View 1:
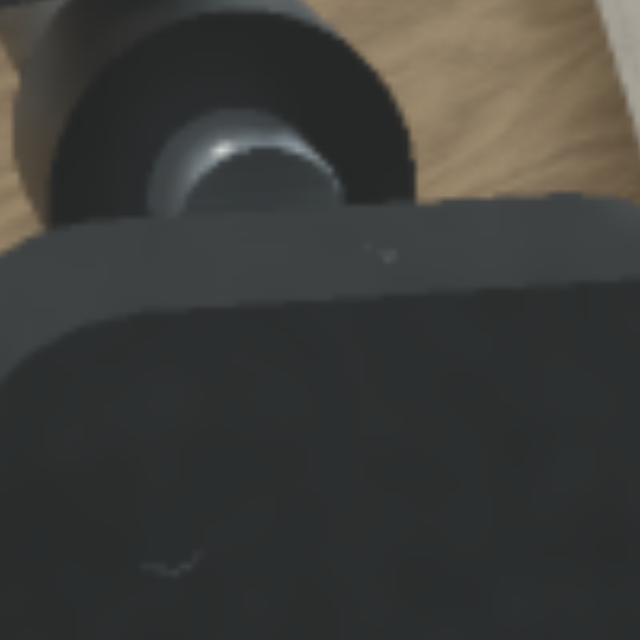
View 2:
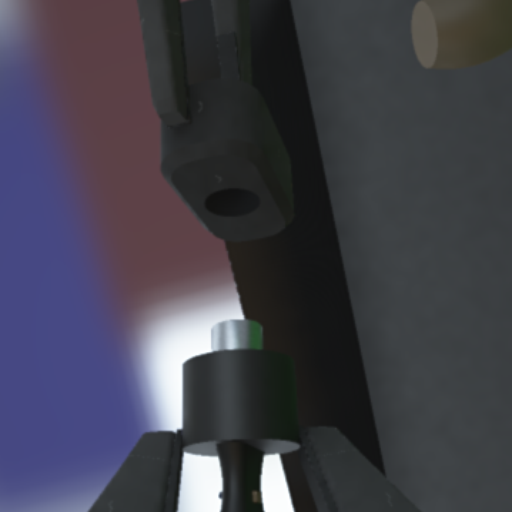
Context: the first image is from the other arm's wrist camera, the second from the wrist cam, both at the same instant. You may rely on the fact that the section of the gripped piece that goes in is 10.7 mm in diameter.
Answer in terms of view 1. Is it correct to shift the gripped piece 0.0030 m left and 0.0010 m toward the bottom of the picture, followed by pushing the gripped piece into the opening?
Yes. It's already straight, so go ahead.
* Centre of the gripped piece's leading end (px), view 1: x=262, y=230
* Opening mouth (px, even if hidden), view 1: x=320, y=411
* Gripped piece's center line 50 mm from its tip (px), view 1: x=121, y=41
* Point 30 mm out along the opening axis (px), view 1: x=204, y=237
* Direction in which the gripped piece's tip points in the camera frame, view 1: [0.21, 0.20, -0.96]
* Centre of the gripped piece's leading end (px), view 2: x=236, y=327
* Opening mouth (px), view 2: x=232, y=203
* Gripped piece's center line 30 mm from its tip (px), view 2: x=242, y=474
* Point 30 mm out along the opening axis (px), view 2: x=237, y=334
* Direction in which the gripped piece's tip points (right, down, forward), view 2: [-0.02, -0.95, 0.32]
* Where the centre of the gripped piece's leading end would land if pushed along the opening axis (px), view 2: x=232, y=210
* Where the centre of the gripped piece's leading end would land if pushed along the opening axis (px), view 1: x=378, y=387
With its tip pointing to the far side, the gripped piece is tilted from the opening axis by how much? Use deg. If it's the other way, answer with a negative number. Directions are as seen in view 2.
0
